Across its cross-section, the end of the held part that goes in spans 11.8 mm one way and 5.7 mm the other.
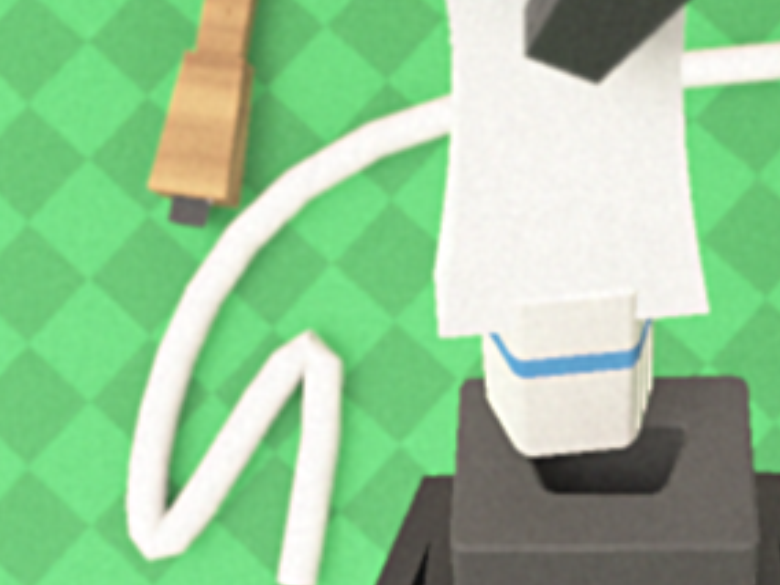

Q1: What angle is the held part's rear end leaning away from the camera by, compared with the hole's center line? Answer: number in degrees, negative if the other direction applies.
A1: -4
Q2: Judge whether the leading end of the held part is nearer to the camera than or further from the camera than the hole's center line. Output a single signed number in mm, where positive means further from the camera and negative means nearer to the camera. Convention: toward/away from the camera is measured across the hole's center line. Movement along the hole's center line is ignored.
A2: 0.1
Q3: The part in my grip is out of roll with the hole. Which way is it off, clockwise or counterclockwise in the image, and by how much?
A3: Counterclockwise, by 6°.
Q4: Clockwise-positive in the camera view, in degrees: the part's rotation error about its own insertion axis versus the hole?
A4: -6°
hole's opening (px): (604, 457)
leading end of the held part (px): (573, 419)
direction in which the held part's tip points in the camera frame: [-0.02, 0.64, 0.77]
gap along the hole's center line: 4.4 mm
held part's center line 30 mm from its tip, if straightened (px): (566, 110)
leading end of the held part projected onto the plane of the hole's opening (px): (574, 456)
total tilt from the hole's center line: 4 degrees
